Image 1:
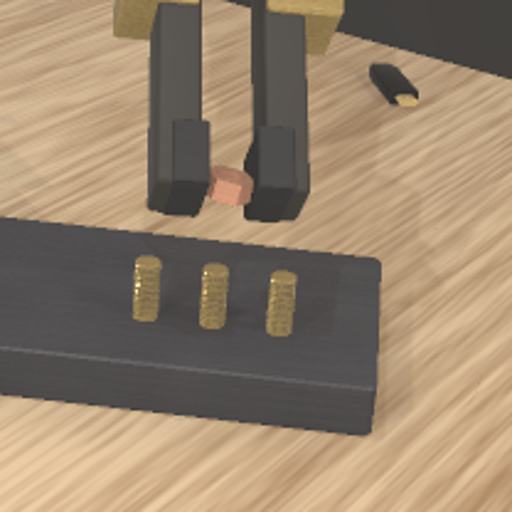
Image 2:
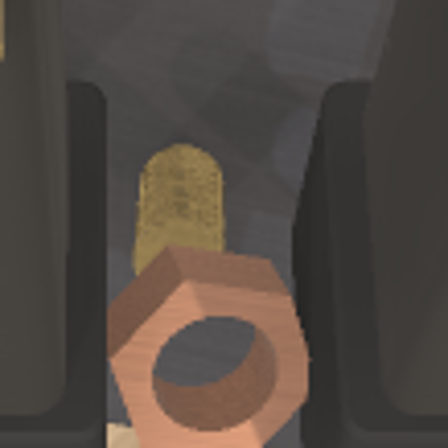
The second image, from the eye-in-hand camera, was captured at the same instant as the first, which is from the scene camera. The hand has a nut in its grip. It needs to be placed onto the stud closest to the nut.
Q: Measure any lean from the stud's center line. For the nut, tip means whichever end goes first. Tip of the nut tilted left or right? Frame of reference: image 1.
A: Left
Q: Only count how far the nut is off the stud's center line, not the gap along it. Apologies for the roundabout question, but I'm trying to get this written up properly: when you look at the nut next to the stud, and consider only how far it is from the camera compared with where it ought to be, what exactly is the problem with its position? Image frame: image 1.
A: It's too far from the camera
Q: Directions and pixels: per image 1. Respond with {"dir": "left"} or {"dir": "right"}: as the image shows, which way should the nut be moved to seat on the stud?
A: {"dir": "left"}
